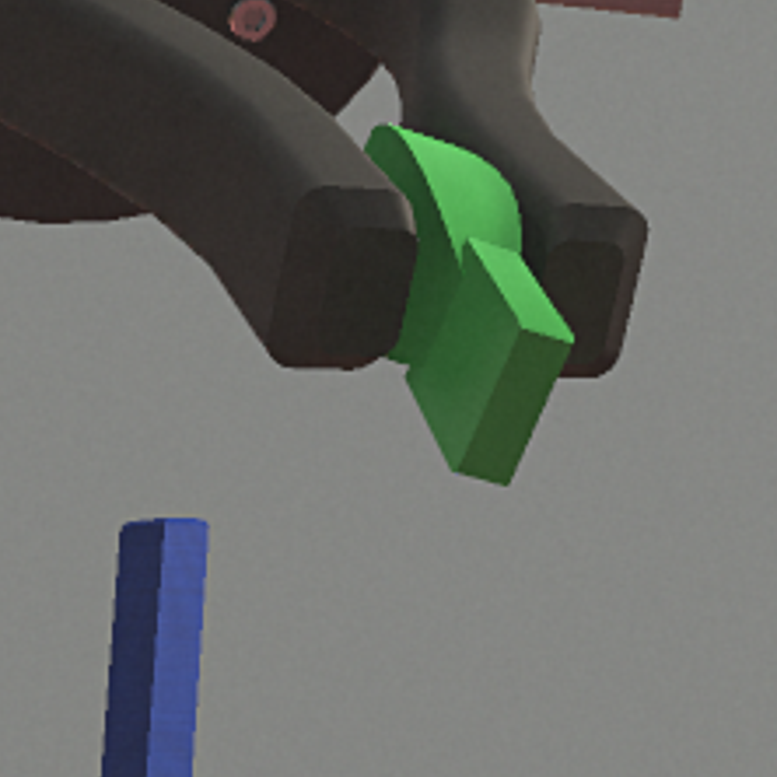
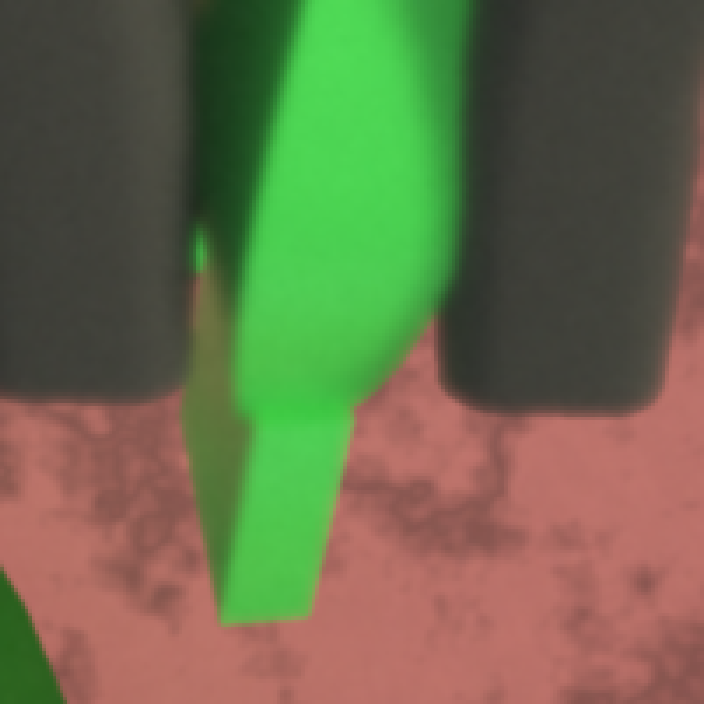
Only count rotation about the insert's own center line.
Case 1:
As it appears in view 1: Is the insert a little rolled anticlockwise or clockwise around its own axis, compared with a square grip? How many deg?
11° clockwise

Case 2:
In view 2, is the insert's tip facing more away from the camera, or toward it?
away
